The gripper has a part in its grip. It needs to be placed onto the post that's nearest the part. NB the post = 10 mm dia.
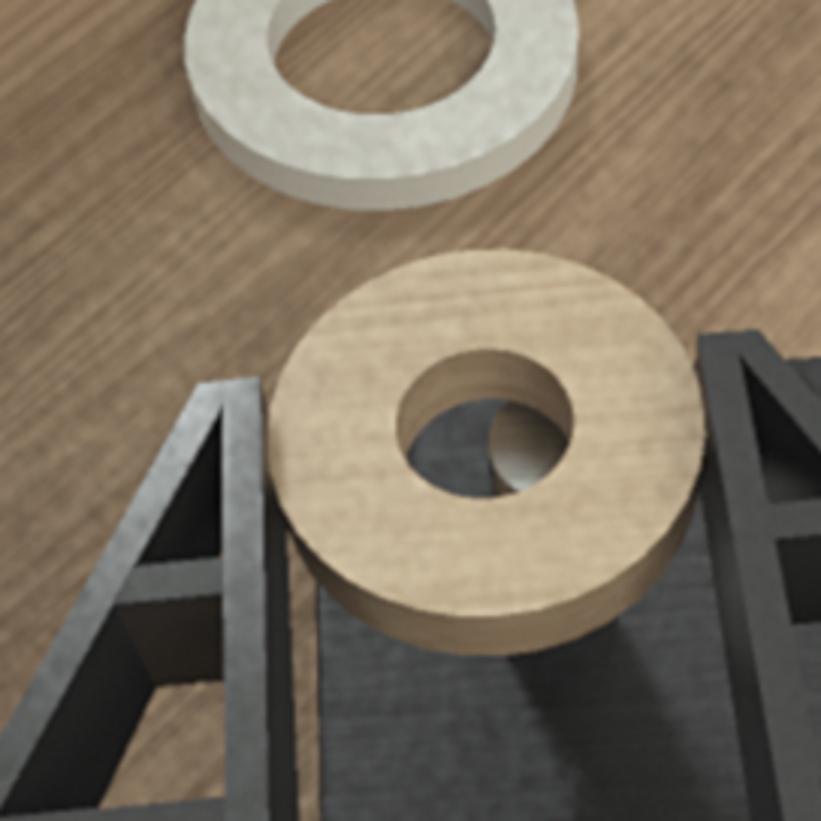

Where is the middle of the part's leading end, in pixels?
(489, 469)
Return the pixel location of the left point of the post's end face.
(488, 442)
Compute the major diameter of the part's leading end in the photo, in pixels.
417 px
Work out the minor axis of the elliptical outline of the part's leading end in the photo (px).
352 px
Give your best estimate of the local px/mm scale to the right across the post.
14.4
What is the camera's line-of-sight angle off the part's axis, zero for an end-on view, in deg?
32 deg
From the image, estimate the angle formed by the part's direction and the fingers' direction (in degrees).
90 deg
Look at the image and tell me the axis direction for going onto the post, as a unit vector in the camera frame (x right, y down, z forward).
[0.02, 0.50, 0.87]
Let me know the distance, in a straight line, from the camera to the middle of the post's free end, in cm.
12.6 cm
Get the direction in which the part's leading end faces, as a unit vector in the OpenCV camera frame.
[0.05, 0.47, 0.88]
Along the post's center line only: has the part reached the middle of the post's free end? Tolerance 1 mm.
Yes
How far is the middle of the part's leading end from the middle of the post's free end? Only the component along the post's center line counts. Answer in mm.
0.7 mm
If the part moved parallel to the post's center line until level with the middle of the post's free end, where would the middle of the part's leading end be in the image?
(489, 475)
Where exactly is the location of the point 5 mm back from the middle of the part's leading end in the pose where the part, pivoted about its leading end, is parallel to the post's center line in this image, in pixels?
(487, 427)
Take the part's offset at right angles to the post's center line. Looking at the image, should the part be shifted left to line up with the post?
No
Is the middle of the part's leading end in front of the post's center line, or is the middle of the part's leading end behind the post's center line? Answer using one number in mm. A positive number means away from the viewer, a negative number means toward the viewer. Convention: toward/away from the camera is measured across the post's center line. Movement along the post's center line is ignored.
-2.8
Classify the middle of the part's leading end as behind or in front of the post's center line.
In front
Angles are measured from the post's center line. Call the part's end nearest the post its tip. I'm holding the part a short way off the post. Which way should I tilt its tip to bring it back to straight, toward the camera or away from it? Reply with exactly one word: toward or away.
toward
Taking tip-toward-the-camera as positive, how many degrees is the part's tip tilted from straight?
-2 degrees
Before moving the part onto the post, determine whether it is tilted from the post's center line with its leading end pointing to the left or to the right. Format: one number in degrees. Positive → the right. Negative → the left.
2
